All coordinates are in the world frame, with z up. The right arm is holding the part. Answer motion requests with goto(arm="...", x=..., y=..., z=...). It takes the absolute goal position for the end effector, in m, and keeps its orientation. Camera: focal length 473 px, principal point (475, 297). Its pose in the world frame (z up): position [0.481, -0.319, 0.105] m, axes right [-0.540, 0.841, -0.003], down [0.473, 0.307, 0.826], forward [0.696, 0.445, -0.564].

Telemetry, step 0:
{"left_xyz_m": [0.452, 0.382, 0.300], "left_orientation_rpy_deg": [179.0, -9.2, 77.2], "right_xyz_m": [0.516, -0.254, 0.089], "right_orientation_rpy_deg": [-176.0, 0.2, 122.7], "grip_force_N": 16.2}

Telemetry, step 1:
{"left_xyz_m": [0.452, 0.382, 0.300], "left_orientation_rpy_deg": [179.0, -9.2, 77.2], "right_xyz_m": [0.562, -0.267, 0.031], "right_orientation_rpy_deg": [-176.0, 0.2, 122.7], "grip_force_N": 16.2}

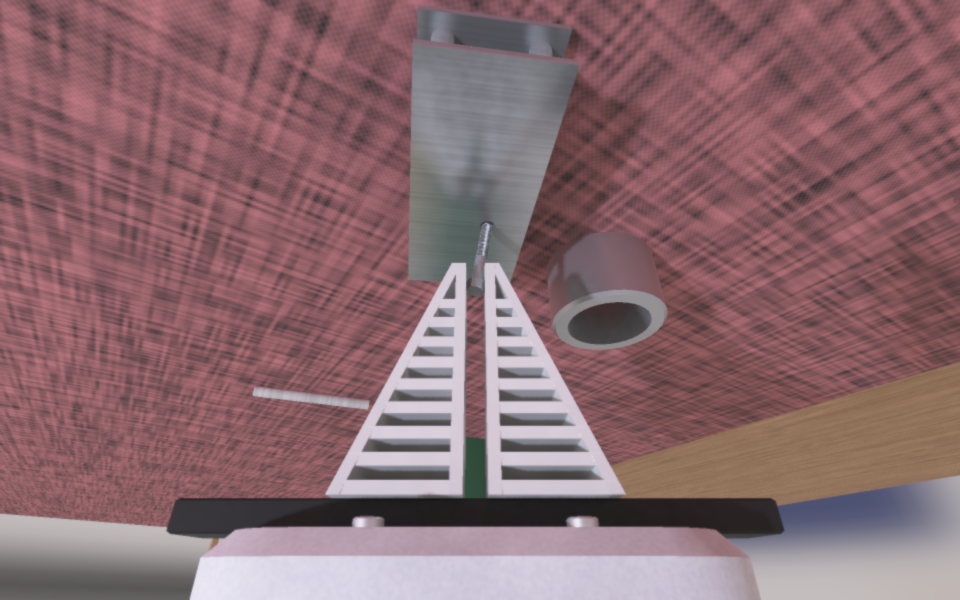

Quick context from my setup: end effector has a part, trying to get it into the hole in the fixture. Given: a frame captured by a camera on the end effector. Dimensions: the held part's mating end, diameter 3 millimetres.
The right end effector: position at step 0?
[0.516, -0.254, 0.089]
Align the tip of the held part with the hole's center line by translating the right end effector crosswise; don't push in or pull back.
goto(arm="right", x=0.562, y=-0.267, z=0.031)
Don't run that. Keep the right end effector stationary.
goto(arm="right", x=0.562, y=-0.267, z=0.031)
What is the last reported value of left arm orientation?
[179.0, -9.2, 77.2]
